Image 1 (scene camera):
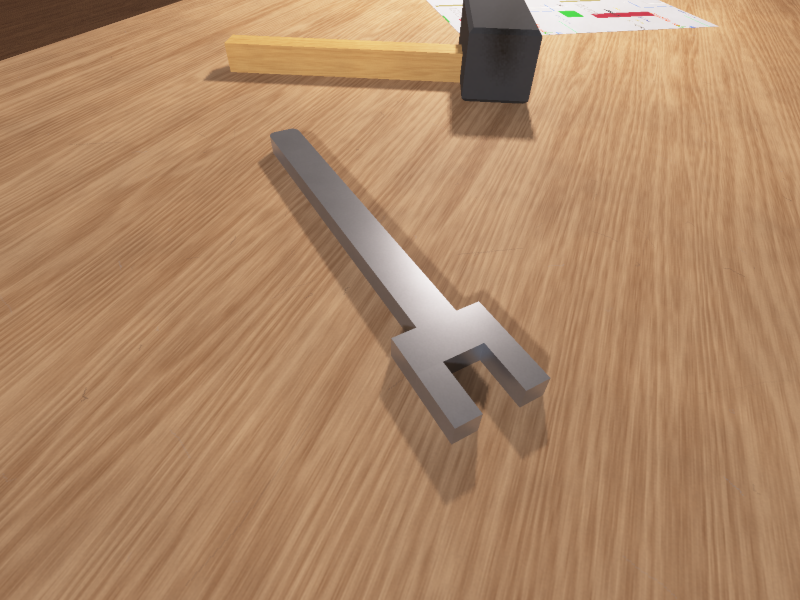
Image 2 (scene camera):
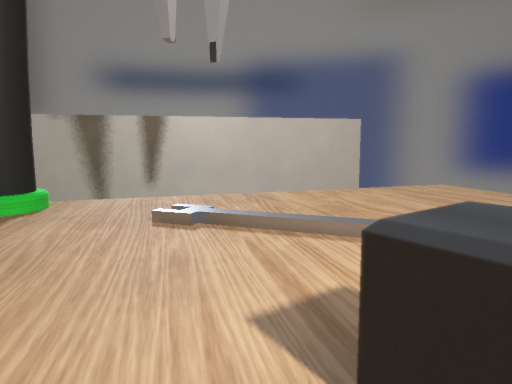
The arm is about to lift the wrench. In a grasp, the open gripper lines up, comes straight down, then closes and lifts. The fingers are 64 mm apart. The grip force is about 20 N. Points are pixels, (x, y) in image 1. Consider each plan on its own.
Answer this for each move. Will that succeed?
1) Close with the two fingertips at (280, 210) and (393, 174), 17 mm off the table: No.
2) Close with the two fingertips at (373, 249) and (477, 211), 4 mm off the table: No.
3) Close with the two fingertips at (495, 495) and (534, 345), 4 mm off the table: No.
